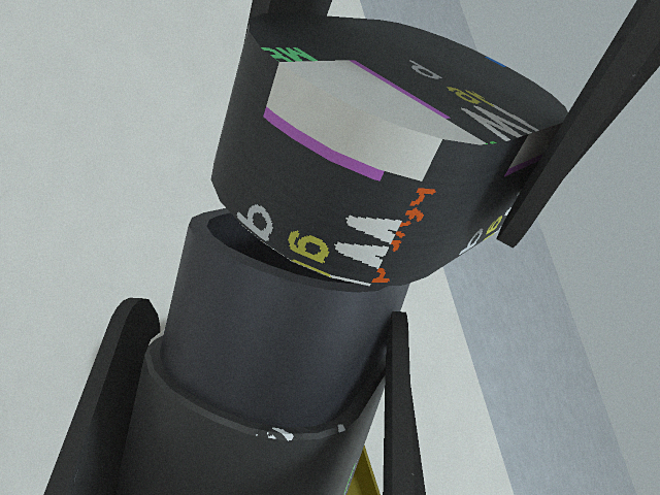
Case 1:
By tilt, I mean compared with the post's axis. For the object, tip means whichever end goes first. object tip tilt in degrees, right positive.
-5

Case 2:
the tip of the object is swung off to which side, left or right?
left

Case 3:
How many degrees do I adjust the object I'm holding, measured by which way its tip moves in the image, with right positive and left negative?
5°

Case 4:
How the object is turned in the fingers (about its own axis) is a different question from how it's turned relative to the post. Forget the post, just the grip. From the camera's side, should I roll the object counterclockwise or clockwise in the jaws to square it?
counterclockwise

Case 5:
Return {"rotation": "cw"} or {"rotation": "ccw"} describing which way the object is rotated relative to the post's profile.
{"rotation": "cw"}

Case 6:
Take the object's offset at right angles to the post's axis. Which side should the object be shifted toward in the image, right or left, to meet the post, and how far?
Left, 6.5 mm

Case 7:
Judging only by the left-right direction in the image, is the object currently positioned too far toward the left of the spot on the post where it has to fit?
No

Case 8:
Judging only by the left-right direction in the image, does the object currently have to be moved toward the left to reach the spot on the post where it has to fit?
Yes

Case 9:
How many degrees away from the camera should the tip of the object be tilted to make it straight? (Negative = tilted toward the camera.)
-17°

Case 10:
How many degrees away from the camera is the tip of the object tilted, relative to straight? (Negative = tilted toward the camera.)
17°

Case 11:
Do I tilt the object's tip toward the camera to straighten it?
Yes.
